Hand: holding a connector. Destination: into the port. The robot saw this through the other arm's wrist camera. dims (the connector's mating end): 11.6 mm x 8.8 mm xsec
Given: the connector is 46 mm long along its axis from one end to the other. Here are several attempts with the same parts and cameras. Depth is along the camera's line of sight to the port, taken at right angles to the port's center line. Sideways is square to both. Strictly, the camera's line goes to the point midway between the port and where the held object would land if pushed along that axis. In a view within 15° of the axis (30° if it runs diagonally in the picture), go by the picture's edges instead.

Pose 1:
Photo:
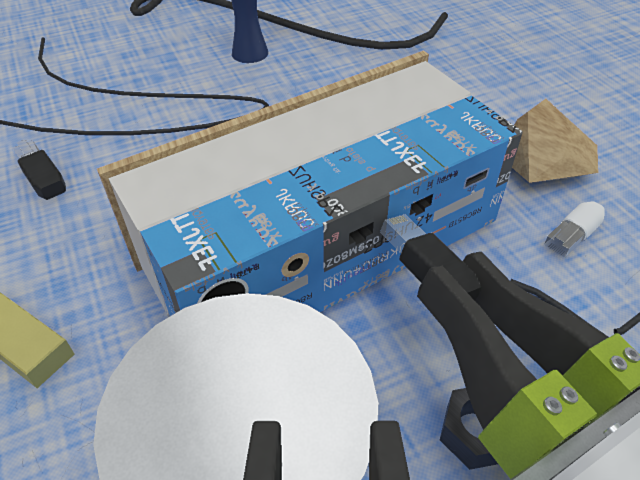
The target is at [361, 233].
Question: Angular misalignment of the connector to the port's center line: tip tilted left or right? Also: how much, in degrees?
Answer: 0 degrees

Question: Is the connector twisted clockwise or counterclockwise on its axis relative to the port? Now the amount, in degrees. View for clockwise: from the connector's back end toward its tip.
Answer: clockwise, 14 degrees

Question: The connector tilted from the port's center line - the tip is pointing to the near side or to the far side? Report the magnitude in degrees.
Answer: near side, 1 degree
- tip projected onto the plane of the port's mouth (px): [389, 219]
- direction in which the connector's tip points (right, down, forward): [-0.54, -0.63, 0.56]
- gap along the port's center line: 2 mm

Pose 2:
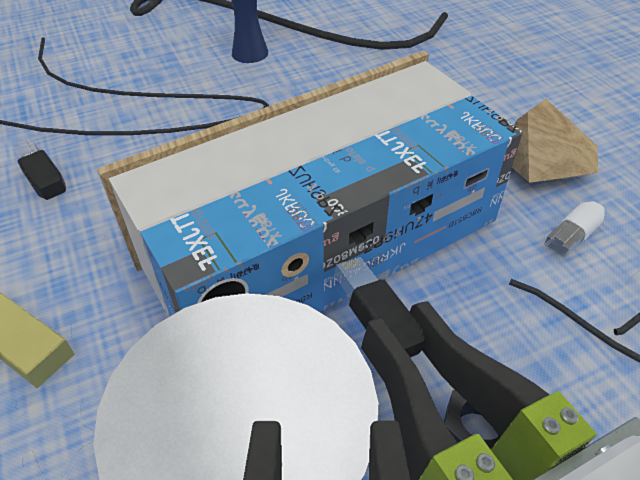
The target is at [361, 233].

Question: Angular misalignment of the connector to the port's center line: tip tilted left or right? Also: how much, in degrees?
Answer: right, 4 degrees

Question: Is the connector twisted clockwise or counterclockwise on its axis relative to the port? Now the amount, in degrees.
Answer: clockwise, 10 degrees

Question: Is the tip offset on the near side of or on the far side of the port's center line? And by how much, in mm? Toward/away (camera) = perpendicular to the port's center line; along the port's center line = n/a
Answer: far side, 4 mm
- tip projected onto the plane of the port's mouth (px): [341, 259]
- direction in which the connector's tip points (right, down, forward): [-0.48, -0.66, 0.58]
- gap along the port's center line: 4 mm

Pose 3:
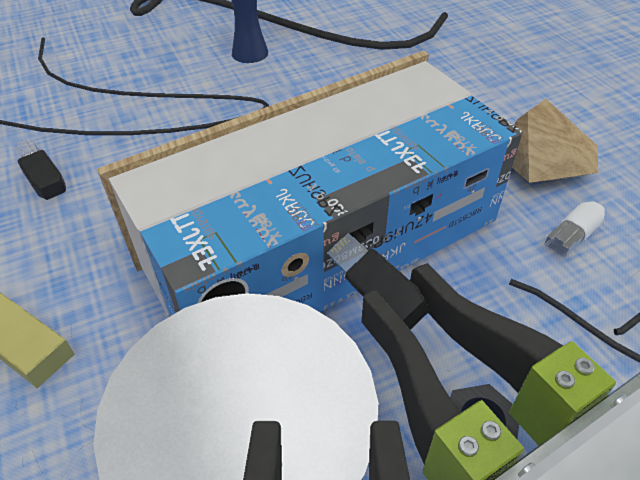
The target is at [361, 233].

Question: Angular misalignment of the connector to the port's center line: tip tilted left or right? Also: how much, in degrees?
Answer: left, 5 degrees

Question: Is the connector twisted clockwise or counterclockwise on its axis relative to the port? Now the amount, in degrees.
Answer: counterclockwise, 24 degrees

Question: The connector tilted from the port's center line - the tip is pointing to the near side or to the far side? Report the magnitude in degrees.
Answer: far side, 6 degrees

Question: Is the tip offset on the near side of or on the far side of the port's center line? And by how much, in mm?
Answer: near side, 5 mm
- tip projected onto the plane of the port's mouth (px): [338, 244]
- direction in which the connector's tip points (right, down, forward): [-0.55, -0.52, 0.65]
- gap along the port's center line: 2 mm

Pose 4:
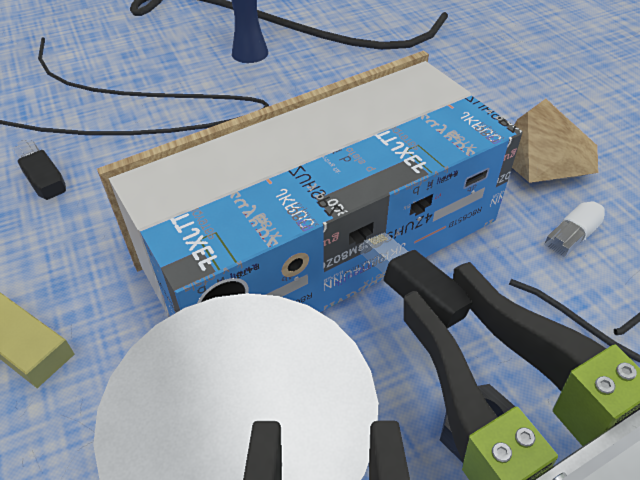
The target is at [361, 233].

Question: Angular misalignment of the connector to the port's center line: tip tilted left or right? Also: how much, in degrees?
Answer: left, 6 degrees

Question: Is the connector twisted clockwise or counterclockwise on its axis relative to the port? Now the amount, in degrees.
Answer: clockwise, 14 degrees

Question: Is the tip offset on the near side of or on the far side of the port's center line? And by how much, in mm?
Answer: near side, 1 mm
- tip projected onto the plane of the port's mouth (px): [361, 230]
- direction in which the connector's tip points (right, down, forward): [-0.63, -0.56, 0.54]
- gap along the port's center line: 8 mm

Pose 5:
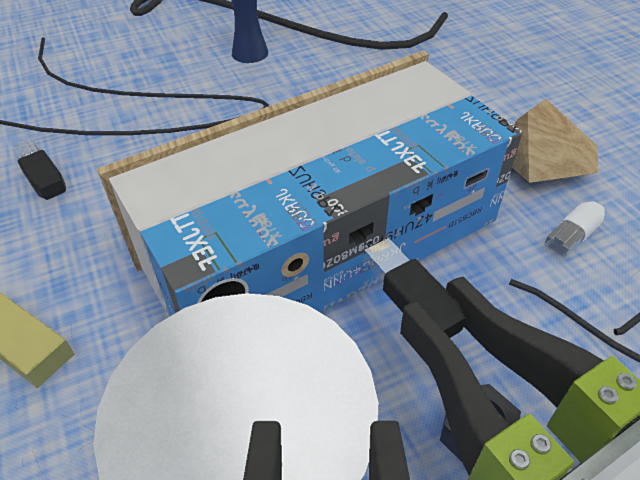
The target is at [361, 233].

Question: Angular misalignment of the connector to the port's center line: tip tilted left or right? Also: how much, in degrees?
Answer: 0 degrees

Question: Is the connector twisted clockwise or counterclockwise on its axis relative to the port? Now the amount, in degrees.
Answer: 0 degrees

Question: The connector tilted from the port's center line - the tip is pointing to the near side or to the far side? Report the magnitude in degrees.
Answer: 0 degrees

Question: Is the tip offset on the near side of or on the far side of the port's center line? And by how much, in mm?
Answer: 0 mm
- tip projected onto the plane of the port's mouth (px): [361, 233]
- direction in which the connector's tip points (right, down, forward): [-0.53, -0.62, 0.57]
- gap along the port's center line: 10 mm

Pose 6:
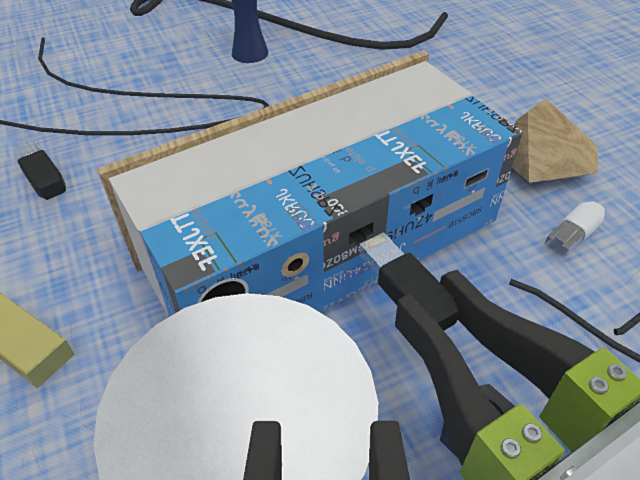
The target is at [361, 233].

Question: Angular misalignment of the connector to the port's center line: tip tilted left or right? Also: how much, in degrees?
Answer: 0 degrees

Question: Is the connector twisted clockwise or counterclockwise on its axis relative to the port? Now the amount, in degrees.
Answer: 0 degrees

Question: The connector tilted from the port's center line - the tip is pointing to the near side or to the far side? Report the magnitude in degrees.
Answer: 0 degrees
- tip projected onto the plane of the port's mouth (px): [361, 233]
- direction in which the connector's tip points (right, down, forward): [-0.53, -0.62, 0.57]
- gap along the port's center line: 7 mm

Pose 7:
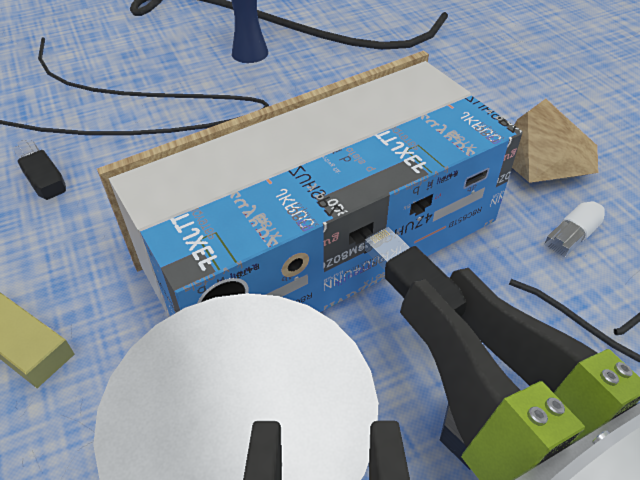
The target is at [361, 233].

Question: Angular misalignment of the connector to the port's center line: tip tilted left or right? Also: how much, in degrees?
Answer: left, 1 degree

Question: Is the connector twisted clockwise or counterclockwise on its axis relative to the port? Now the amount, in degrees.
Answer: counterclockwise, 3 degrees

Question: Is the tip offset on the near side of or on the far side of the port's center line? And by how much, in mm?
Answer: far side, 2 mm
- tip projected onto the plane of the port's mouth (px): [368, 230]
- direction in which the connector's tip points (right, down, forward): [-0.55, -0.61, 0.57]
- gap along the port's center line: 5 mm

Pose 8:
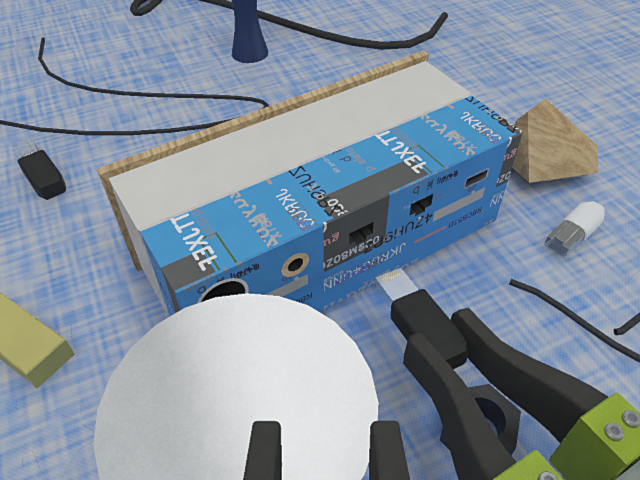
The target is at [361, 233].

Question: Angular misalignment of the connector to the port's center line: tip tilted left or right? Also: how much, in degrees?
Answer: right, 3 degrees

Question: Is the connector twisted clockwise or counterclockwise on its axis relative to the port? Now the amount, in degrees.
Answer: 0 degrees

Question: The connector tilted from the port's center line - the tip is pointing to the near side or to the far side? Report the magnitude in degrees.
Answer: far side, 7 degrees

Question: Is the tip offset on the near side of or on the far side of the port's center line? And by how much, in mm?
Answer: far side, 10 mm
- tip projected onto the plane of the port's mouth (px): [362, 249]
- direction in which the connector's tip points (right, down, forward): [-0.43, -0.61, 0.67]
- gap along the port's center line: 18 mm
